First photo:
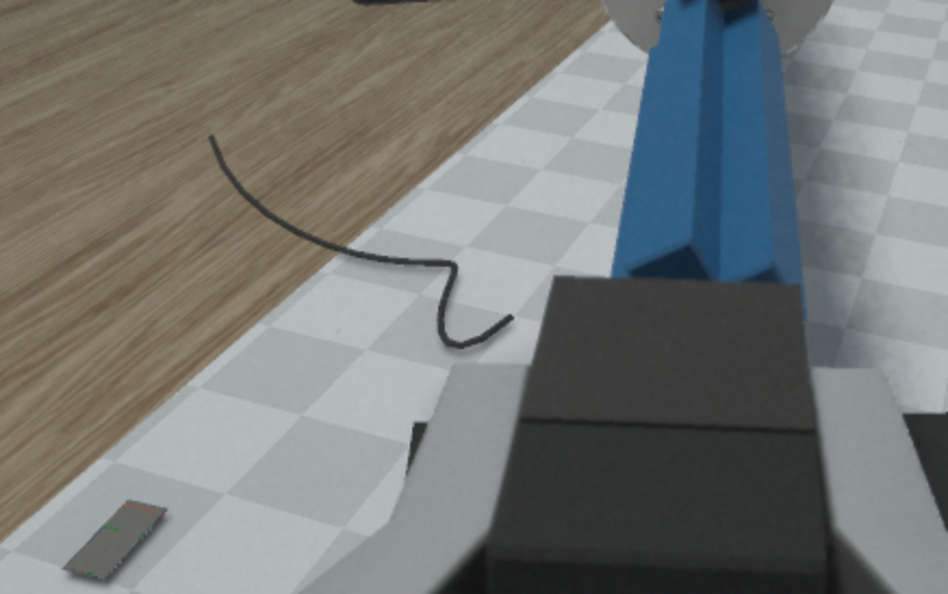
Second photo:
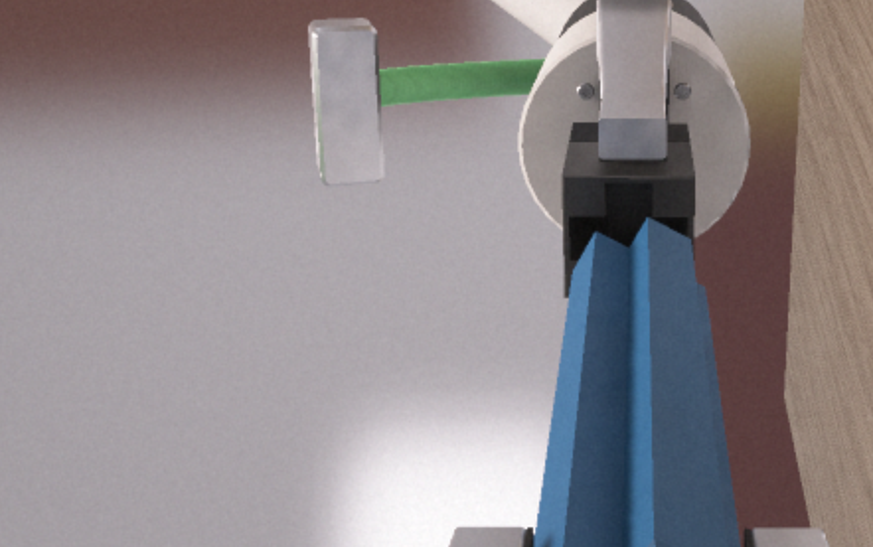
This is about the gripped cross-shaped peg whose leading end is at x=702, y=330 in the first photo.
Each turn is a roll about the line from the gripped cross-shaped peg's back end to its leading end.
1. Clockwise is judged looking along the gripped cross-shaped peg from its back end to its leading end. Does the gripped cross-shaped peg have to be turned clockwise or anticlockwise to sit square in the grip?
Anticlockwise
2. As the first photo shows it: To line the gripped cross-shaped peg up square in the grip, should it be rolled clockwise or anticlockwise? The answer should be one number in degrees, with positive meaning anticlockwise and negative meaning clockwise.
-29
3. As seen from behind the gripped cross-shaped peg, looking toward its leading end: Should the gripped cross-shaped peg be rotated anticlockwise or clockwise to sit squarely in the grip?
Anticlockwise
